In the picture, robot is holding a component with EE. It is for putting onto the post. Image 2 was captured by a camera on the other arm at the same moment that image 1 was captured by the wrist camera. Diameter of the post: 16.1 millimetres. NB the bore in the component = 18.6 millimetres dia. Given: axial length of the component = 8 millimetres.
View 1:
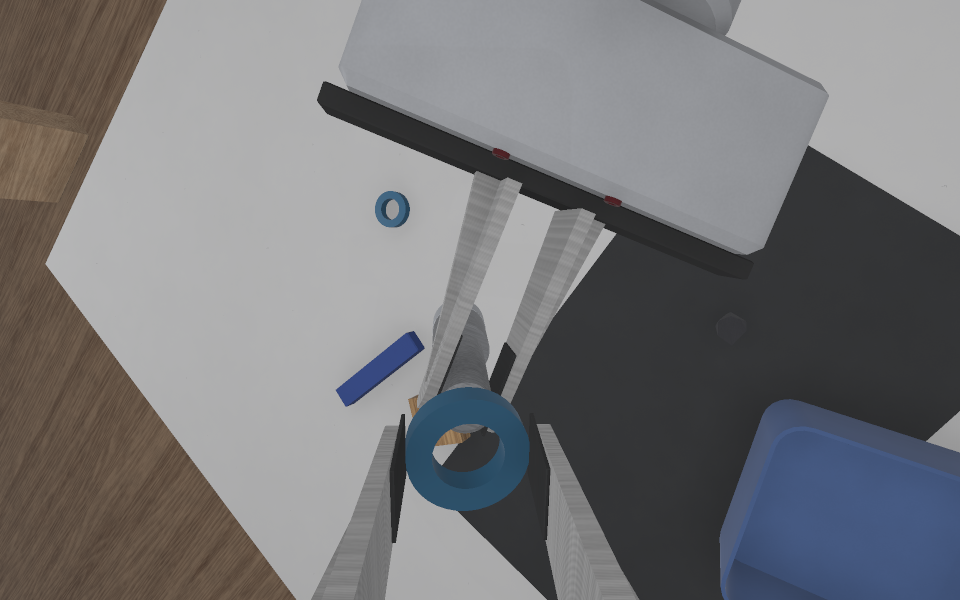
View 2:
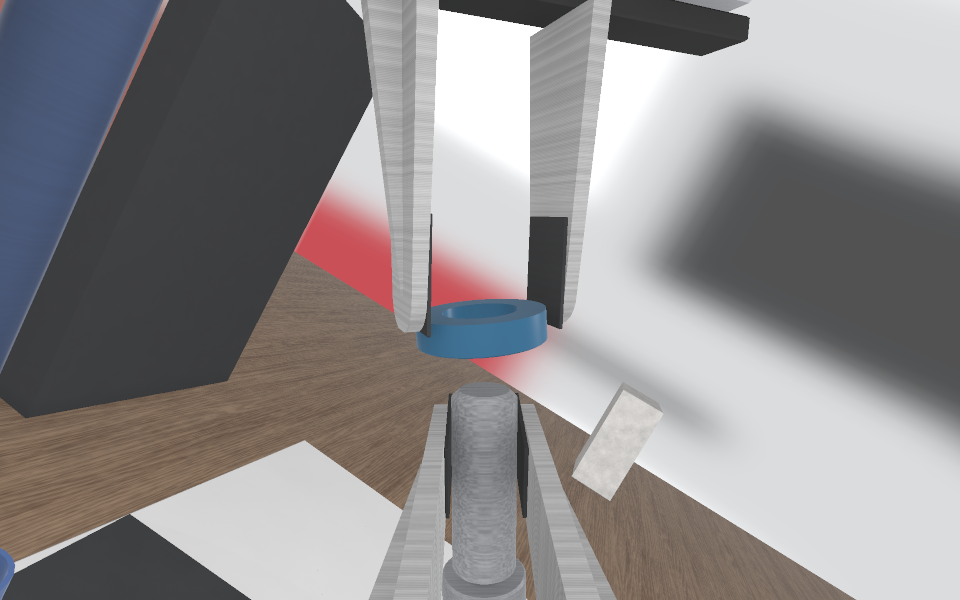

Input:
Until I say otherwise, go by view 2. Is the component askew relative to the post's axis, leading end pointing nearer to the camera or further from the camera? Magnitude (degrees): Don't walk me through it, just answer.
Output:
2 degrees further
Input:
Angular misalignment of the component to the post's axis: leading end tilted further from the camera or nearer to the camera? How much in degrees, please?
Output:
2 degrees further
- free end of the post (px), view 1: (466, 411)
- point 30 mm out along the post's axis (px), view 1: (471, 472)
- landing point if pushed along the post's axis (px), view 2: (482, 385)
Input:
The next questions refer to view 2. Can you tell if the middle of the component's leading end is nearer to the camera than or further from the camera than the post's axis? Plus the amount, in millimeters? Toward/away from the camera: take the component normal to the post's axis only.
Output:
3 mm further
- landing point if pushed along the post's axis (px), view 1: (463, 420)
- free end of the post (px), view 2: (484, 389)
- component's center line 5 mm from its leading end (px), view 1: (467, 451)
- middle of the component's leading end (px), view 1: (465, 441)
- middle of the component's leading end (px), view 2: (482, 340)
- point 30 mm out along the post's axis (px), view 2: (484, 265)
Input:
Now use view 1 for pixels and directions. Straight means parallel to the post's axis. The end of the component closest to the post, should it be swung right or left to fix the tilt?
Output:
It should be swung right.
